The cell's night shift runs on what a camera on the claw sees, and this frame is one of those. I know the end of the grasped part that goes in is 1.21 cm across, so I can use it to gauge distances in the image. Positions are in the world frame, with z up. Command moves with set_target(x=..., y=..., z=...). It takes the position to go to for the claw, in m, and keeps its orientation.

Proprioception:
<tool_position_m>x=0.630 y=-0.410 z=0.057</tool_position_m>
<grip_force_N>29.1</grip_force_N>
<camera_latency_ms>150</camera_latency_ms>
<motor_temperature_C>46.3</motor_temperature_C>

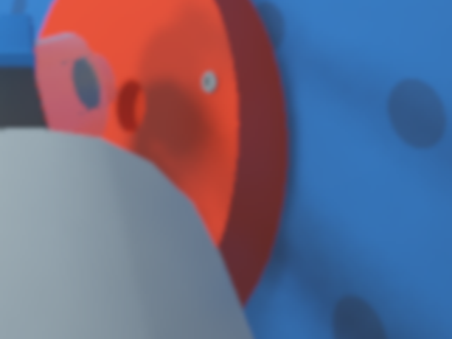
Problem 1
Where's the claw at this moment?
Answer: x=0.630 y=-0.410 z=0.057
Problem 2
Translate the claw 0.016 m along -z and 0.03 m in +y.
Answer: set_target(x=0.630, y=-0.380, z=0.041)
